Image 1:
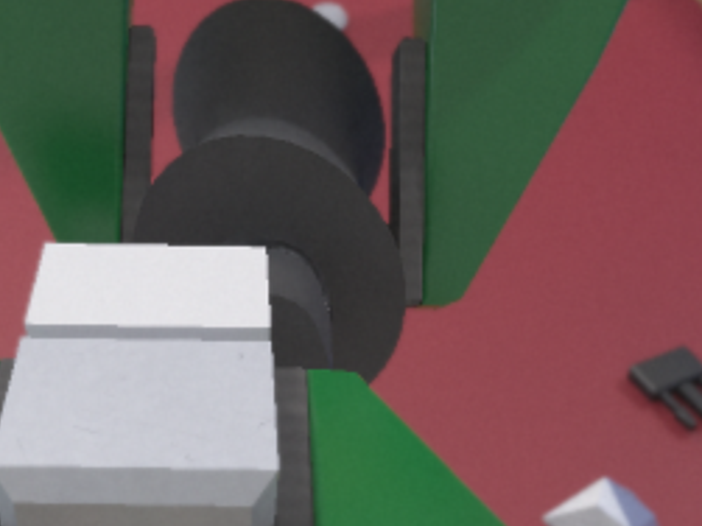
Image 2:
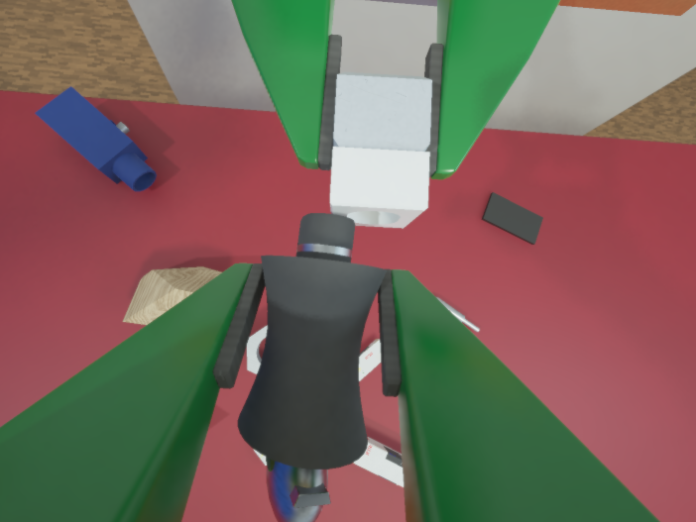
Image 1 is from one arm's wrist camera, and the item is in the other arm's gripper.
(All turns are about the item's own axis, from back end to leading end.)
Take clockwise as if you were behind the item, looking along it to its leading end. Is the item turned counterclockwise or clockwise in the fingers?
clockwise

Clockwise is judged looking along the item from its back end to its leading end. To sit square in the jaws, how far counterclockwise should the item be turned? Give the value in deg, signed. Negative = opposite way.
22
